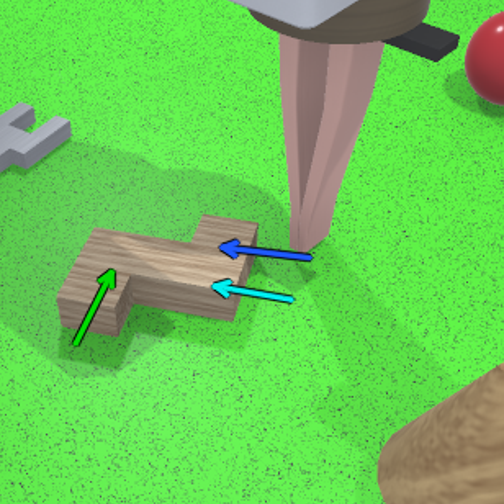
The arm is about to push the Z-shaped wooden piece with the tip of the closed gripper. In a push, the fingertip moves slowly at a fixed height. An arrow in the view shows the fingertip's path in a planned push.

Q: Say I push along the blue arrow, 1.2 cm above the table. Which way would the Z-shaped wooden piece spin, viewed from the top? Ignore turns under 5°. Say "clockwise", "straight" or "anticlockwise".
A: anticlockwise

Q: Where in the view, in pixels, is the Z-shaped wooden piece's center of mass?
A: (162, 273)

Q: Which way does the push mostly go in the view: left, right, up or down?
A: left

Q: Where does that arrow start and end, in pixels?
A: From (309, 257) to (222, 247)
